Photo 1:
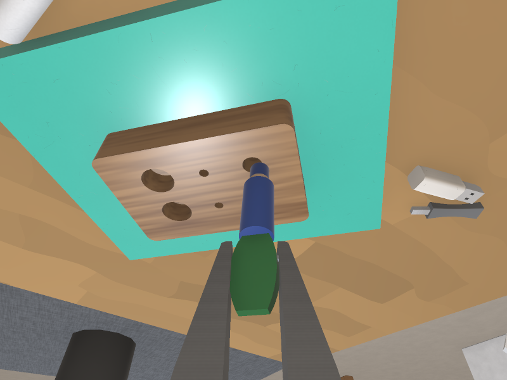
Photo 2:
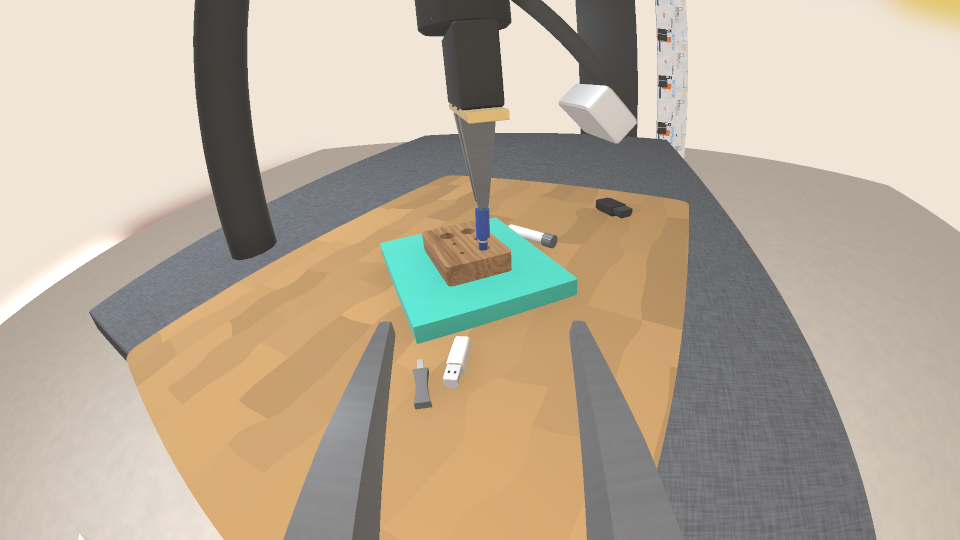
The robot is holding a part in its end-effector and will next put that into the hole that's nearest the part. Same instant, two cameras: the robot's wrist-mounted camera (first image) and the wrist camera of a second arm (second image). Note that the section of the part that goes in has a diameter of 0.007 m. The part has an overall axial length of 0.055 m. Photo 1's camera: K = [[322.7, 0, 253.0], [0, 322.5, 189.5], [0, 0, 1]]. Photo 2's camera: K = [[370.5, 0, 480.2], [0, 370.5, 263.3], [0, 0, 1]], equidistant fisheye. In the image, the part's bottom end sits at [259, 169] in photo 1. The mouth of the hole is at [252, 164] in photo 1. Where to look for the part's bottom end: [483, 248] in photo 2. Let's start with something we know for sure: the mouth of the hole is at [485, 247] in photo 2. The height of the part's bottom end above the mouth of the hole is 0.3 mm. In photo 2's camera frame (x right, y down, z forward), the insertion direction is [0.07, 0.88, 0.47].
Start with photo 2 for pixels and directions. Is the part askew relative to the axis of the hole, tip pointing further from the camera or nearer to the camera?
Nearer

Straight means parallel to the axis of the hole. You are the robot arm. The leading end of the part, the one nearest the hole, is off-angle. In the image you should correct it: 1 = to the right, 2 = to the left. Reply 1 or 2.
1

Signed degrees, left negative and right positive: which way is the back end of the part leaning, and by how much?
+2.4°

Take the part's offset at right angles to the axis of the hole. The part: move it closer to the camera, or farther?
Farther

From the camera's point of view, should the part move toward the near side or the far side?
Toward the far side.

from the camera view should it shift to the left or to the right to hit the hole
to the right

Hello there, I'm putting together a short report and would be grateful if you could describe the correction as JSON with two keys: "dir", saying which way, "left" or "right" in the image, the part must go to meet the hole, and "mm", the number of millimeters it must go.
{"dir": "right", "mm": 1.5}
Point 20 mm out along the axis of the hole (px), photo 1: [251, 205]
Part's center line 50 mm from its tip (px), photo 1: [253, 293]
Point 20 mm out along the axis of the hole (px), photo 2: [483, 223]
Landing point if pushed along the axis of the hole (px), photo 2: [483, 249]
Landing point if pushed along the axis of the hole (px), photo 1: [259, 168]
